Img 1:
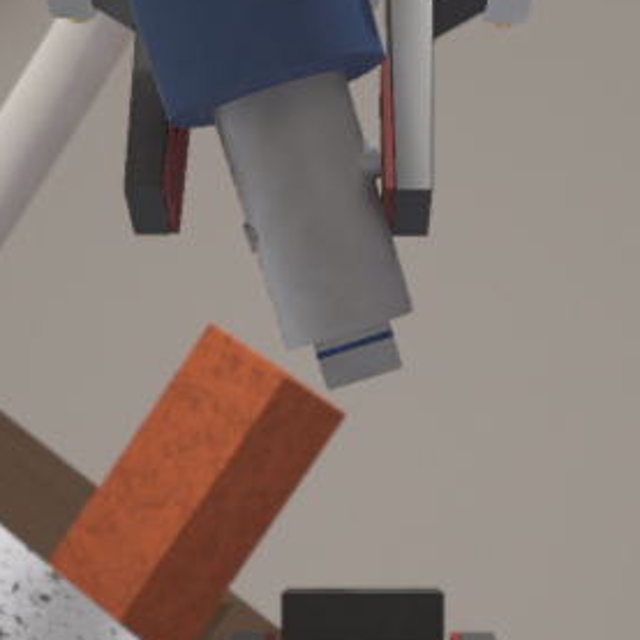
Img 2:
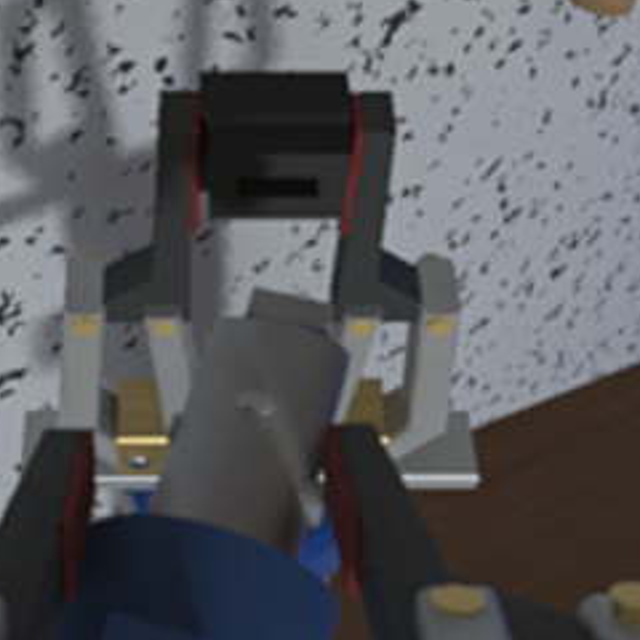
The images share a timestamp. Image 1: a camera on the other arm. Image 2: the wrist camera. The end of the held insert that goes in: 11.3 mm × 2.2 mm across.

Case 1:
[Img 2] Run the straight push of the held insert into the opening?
Not yet. Tilt the held insert's back end 19 deg right and 11 deg toward the camera, pivoting on its tip. Shift the held insert 0.7 mm left and 3.2 mm away from the camera. Then push it straight in.
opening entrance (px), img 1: [362, 590]
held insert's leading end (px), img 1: [365, 378]
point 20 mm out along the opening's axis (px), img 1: [362, 446]
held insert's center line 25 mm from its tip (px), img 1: [312, 207]
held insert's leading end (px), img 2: [294, 299]
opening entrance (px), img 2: [278, 188]
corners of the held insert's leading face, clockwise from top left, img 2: [256, 286], [333, 303], [332, 312], [256, 295]
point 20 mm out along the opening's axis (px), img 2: [286, 270]
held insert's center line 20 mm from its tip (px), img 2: [255, 423]
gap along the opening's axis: 30.0 mm
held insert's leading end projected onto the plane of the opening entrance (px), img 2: [281, 171]
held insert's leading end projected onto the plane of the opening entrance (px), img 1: [365, 589]
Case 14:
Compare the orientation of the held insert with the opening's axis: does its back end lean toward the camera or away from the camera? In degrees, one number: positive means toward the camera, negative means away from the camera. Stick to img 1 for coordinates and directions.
14
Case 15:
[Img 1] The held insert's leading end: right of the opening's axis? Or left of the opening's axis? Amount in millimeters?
0.3 mm right
